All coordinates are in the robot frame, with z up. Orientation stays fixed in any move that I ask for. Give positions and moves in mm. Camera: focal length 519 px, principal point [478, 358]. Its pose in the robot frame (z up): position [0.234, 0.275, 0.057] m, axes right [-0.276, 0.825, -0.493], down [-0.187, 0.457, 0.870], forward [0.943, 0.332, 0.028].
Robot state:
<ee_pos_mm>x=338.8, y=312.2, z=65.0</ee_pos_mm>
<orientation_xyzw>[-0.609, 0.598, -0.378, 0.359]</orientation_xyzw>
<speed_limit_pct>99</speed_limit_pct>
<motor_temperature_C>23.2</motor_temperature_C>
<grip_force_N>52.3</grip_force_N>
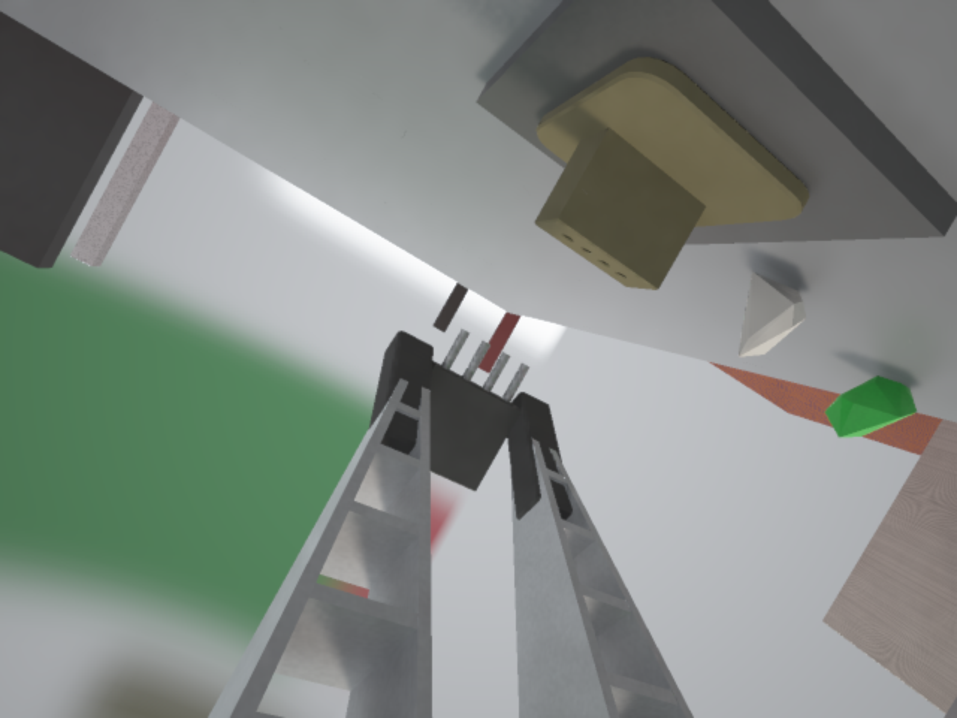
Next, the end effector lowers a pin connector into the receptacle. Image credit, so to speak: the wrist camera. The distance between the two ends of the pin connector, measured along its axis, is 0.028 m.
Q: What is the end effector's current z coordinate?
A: 65.0
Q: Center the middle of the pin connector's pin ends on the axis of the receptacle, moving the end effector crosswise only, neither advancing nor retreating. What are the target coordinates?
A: x=339.0, y=321.4, z=65.0
